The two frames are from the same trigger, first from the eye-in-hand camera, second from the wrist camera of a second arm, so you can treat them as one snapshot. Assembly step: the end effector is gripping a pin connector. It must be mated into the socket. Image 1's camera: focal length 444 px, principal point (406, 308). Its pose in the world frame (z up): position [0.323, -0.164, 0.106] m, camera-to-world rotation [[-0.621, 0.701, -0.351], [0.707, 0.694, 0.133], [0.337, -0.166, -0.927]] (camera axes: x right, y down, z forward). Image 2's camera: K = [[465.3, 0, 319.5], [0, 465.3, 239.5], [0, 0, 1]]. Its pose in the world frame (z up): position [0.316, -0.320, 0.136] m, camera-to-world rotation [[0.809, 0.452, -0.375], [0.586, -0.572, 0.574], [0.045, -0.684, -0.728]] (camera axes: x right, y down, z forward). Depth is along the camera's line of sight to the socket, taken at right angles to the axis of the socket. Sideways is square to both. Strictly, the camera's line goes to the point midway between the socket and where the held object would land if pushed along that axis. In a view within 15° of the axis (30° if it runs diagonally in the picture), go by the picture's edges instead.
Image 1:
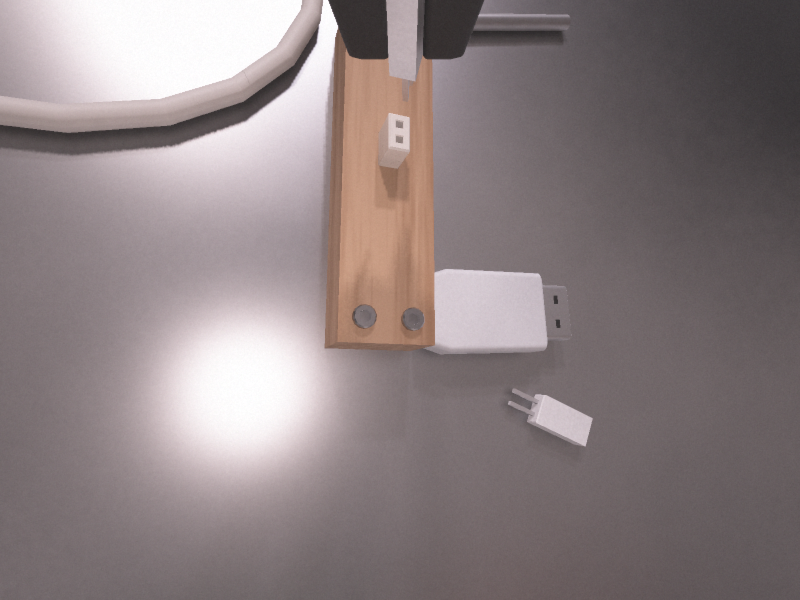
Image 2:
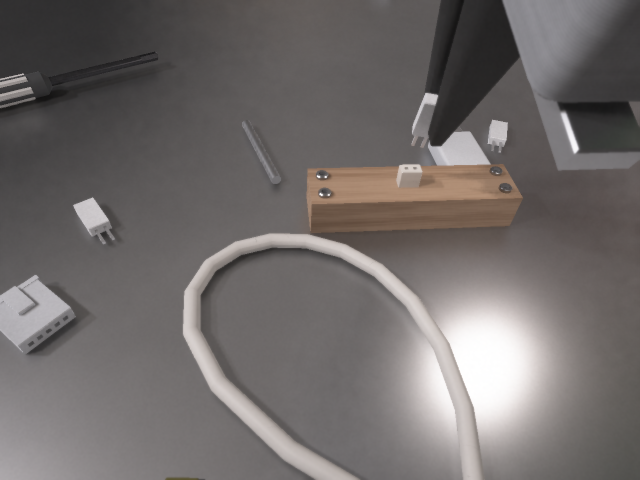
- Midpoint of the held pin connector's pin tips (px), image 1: (407, 90)
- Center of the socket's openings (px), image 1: (399, 131)
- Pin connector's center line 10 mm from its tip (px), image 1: (408, 50)
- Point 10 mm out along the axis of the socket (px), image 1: (416, 104)
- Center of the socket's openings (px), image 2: (411, 167)
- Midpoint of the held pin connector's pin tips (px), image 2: (417, 145)
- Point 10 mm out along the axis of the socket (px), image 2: (416, 146)
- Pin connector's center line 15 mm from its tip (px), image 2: (428, 119)
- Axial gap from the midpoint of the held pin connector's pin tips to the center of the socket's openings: 12 mm
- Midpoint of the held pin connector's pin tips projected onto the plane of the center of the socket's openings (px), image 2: (411, 172)
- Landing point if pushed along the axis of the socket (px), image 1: (388, 126)
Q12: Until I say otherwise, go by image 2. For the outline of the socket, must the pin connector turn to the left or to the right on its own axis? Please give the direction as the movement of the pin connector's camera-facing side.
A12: Right
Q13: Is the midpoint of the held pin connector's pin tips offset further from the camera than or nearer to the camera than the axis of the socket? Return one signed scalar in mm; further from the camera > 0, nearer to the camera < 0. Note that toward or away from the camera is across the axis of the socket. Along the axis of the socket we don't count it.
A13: -3
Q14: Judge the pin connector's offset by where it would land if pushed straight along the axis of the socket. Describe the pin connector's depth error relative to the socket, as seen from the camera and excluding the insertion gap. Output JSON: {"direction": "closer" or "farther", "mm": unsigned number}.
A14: {"direction": "closer", "mm": 3}
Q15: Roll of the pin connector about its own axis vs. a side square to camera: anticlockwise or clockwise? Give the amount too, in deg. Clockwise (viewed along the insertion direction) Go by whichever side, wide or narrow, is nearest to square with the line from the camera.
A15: Hard to tell from this view: probably between 10° clockwise and 24° anticlockwise. I'd look again from closer, or from another side.
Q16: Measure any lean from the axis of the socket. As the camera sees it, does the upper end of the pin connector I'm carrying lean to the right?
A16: Yes
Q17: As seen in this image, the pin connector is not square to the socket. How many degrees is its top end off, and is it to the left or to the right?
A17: 7 degrees, to the right
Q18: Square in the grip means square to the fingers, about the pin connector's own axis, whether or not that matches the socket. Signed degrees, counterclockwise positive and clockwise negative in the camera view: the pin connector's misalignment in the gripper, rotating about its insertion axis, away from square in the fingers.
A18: -14°
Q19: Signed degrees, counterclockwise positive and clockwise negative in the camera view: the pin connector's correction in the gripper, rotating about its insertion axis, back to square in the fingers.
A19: 14°
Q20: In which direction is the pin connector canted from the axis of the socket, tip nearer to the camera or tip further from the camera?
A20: Further
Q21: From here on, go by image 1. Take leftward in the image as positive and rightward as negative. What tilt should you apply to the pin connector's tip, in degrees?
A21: 18°
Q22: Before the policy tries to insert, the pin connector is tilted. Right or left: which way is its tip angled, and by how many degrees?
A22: Right, 18 degrees
